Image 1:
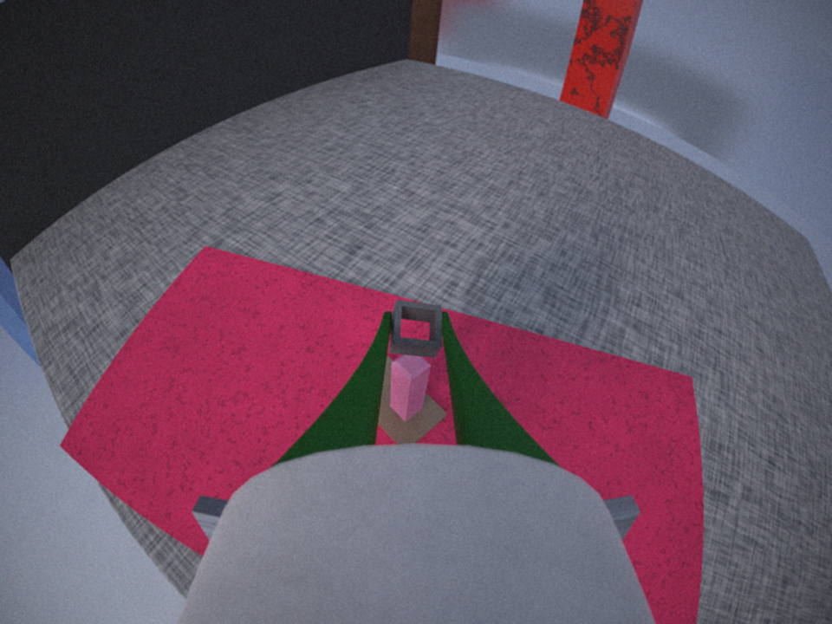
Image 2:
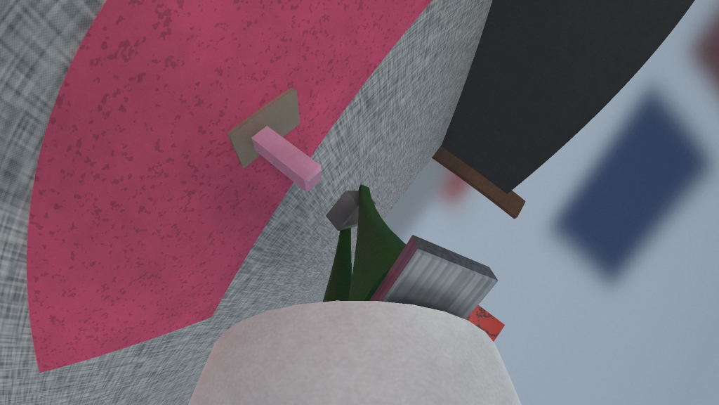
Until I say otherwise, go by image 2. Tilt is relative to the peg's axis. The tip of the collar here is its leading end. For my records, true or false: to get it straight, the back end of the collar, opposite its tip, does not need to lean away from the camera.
False

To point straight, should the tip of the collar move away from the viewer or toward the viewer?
toward

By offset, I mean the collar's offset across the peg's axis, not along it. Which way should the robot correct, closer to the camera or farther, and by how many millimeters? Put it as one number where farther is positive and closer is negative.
+1.2 mm

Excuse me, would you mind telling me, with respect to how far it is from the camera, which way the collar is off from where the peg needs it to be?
Too near the camera

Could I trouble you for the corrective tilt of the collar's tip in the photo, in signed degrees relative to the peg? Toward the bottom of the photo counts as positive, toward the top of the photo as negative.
+11.3°
